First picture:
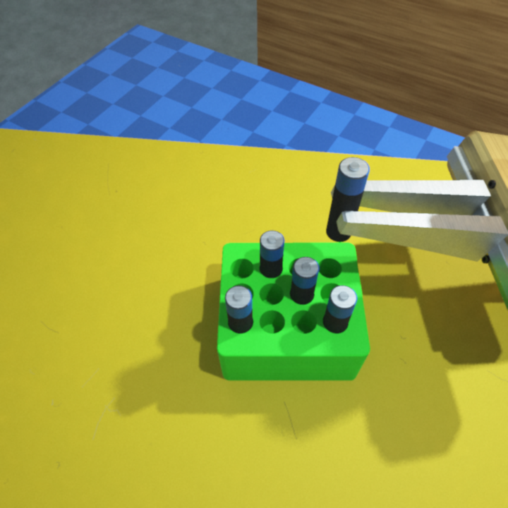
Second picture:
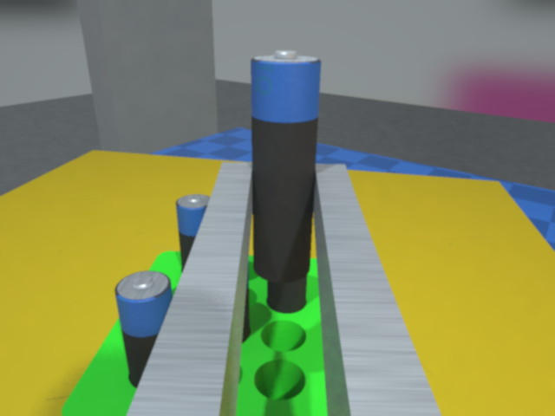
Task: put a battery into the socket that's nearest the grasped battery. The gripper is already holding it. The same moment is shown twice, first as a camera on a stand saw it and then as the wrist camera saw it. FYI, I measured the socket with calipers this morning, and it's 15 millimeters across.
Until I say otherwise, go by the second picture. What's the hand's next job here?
It's lined up and straight, so push it straight in.

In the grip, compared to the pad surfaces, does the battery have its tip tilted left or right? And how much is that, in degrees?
0°

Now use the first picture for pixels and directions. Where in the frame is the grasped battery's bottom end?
[338, 232]

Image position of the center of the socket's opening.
[329, 268]

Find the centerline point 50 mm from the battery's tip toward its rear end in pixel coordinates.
[354, 167]

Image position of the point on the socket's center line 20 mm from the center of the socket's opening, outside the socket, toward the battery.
[334, 250]

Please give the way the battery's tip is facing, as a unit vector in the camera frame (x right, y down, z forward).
[0.02, 0.56, 0.83]

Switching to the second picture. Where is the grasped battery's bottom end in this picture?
[281, 267]

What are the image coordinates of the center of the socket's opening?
[279, 378]

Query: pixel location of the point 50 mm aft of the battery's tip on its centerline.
[285, 58]

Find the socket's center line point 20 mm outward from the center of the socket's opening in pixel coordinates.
[281, 324]

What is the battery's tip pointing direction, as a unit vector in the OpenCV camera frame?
[-0.01, 0.91, 0.42]

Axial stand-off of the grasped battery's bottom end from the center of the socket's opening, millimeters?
37.9 mm

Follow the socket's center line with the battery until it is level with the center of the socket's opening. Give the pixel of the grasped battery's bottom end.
[278, 378]

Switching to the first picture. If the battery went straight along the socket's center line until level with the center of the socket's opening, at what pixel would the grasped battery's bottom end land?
[329, 268]

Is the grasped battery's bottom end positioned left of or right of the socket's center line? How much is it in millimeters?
right, 0.1 mm
